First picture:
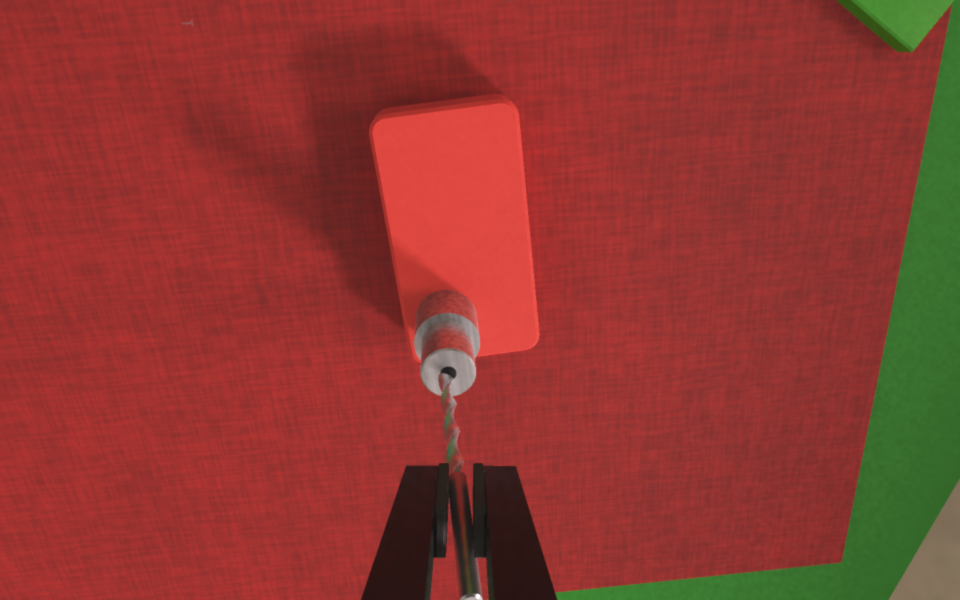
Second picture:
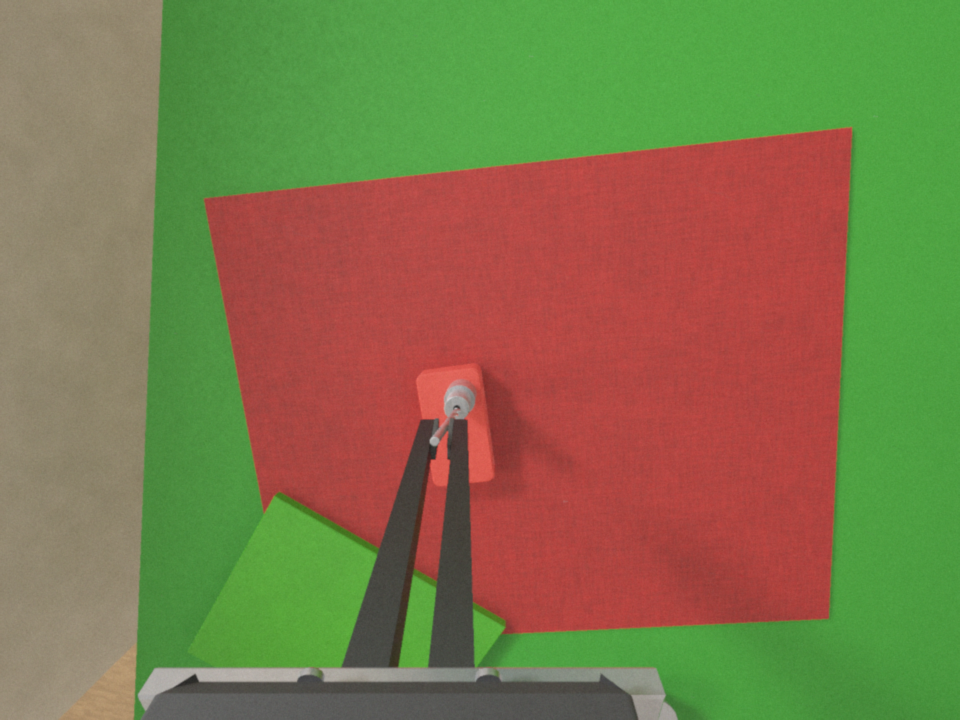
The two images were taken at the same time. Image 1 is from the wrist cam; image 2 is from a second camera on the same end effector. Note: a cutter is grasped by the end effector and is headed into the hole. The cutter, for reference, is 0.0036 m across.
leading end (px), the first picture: [445, 376]
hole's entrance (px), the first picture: [448, 373]
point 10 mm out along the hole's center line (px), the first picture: [449, 395]
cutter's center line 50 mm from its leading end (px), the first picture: [464, 547]
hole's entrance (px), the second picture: [456, 408]
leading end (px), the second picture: [457, 410]
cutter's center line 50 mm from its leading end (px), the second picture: [439, 434]
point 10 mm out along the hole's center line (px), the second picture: [454, 414]
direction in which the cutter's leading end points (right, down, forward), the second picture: [0.09, -0.08, 0.99]
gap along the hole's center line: 2 mm
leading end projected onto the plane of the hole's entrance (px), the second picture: [458, 409]
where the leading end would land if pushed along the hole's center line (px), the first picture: [445, 373]
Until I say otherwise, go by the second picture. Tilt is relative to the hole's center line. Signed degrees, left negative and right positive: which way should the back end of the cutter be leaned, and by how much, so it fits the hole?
+4°
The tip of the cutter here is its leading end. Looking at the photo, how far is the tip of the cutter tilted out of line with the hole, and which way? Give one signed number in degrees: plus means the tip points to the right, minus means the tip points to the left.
4°
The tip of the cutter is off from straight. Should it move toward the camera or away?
toward
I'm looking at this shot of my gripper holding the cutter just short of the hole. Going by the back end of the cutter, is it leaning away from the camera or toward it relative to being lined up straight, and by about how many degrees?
Toward the camera, 4°
